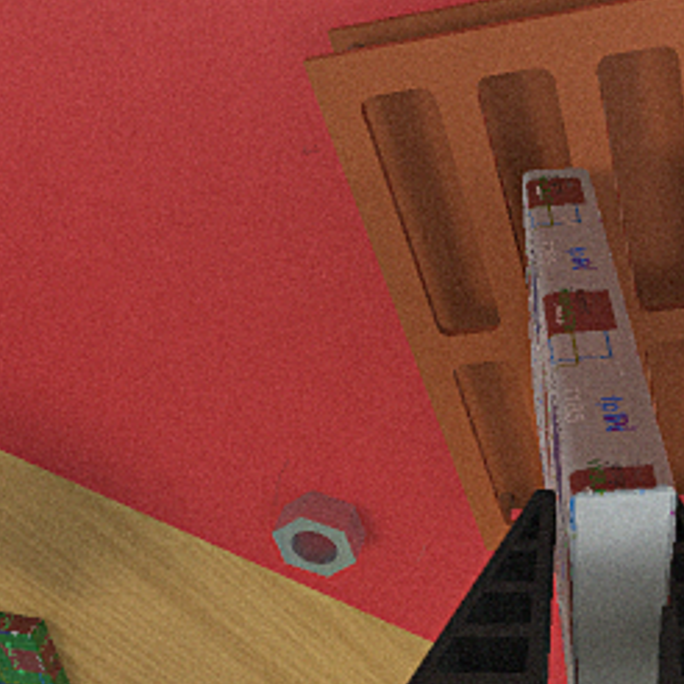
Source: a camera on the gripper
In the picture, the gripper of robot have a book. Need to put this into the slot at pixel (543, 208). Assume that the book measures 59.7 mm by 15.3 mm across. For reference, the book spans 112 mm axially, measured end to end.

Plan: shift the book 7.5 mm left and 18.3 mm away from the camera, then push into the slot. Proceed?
Not yet. That move goes the wrong way. Tilt the book's rear end 10° left and 5° away from the camera, pivoting on its tip. Roll it 11° counterclockwise, as seen from its rear end. Shift the book 7.5 mm left and 18.3 mm toward the camera. Then guide it straight in.
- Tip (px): (558, 289)
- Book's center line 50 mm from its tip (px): (579, 406)
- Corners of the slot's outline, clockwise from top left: (472, 78), (552, 64), (603, 317), (537, 326)
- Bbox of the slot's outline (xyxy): [472, 64, 603, 326]
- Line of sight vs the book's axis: 29°
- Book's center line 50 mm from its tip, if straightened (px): (534, 414)
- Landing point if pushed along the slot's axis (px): (559, 283)
